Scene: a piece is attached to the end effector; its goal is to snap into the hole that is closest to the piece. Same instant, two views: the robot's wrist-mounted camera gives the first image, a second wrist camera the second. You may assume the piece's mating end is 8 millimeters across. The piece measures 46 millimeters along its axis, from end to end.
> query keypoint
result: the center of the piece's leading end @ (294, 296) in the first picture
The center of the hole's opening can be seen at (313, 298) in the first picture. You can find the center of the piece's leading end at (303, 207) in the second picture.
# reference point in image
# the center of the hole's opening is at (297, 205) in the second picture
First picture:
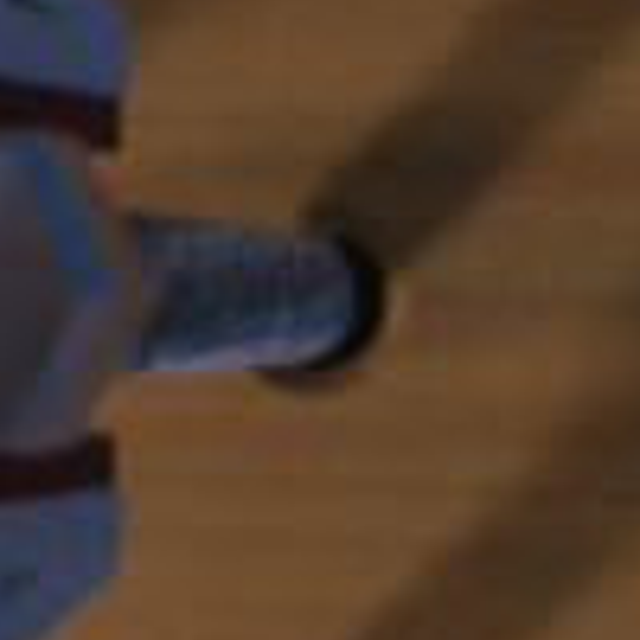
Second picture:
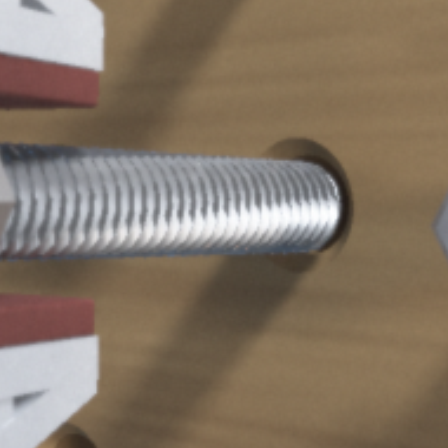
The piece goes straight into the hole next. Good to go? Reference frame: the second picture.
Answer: No. Tilt the piece's tail end 4° toward the bottom of the picture and 4° further from the camera, pivoting on its tip. Shift the piece 1 mm further from the camera. Then push it straight in.
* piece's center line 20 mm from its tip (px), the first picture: (179, 294)
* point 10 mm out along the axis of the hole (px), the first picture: (273, 285)
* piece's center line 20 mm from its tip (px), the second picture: (154, 204)
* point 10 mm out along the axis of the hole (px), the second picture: (222, 212)
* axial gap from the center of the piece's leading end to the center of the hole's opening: 0 mm
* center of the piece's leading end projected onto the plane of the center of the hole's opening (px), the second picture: (307, 206)
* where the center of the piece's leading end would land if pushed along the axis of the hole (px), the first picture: (296, 296)
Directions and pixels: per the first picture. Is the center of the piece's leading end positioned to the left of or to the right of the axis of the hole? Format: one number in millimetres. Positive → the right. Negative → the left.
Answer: -1
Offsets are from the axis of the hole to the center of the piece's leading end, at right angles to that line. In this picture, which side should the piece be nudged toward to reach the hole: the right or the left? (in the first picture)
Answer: It should be nudged toward the right.
